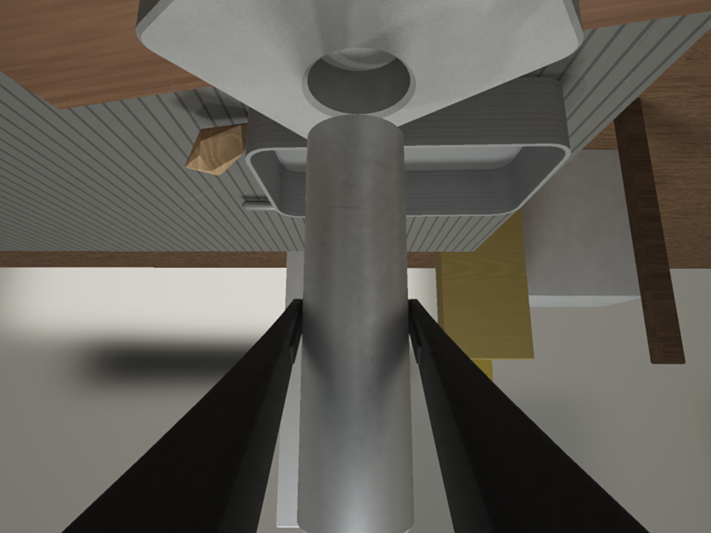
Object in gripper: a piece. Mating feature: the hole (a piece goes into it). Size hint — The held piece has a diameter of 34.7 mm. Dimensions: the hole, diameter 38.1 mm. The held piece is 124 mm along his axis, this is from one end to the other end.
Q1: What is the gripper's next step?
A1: It's lined up and straight, so slide it straight in.
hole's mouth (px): [358, 89]
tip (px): [355, 141]
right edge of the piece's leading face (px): [403, 141]
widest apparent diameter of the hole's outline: 103 px
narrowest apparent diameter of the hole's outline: 66 px
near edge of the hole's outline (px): [359, 52]
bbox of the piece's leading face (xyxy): [307, 114, 403, 163]
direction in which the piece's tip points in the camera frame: [0.00, -0.98, 0.22]

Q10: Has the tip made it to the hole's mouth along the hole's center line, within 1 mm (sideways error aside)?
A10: no
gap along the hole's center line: 21 mm
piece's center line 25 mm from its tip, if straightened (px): [355, 206]
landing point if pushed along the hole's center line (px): [355, 90]
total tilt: 1°
